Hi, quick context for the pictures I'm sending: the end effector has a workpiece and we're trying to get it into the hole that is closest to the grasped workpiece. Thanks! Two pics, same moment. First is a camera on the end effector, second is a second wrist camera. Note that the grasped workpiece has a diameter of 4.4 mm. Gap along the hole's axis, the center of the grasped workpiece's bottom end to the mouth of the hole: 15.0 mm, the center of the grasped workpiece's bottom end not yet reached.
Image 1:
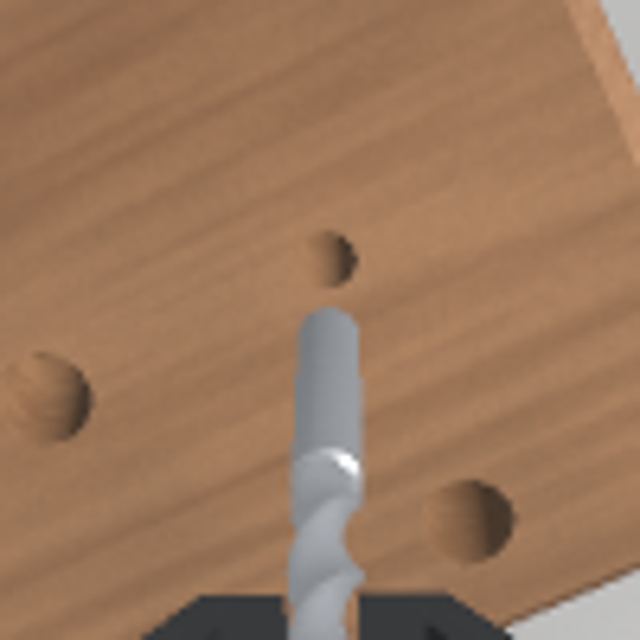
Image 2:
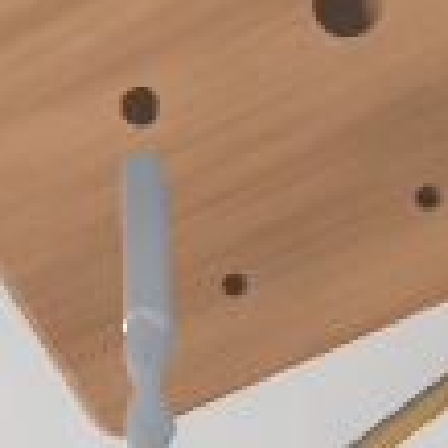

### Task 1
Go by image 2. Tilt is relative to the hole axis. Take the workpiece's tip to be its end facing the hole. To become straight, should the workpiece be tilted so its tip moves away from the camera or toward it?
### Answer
It should be tilted so its tip moves away from the camera.

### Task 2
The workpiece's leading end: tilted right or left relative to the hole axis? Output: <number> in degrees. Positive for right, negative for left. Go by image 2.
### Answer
0

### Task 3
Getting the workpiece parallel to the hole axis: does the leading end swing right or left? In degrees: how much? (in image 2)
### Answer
0°

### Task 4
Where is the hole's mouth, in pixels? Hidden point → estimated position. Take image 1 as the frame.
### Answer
(327, 260)

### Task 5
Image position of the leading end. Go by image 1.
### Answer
(328, 335)

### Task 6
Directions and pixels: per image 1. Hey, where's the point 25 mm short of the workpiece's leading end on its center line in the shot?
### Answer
(327, 461)

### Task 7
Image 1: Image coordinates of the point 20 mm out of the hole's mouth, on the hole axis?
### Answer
(328, 364)

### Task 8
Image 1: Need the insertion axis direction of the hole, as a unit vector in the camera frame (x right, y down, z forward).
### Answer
[-0.01, -0.56, 0.83]

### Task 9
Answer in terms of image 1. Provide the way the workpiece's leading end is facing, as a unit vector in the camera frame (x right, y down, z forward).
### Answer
[0.00, -0.49, 0.87]

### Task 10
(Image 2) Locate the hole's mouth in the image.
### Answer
(140, 106)

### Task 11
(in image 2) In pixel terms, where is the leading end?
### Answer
(141, 165)

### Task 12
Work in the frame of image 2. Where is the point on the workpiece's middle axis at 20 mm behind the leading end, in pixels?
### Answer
(145, 274)

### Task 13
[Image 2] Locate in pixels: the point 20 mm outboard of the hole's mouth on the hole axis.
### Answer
(142, 187)

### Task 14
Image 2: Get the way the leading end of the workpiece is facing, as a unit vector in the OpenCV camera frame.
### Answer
[-0.03, -0.72, 0.69]

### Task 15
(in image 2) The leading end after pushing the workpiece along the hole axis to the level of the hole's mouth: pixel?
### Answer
(140, 106)

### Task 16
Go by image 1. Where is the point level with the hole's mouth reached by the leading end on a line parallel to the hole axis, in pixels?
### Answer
(327, 260)

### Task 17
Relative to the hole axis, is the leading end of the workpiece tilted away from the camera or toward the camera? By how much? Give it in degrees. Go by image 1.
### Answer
Away, 5°

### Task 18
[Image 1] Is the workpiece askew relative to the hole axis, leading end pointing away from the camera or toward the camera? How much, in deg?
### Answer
Away, 5°

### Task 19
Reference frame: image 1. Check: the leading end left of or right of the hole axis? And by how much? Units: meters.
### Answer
0.0000 m
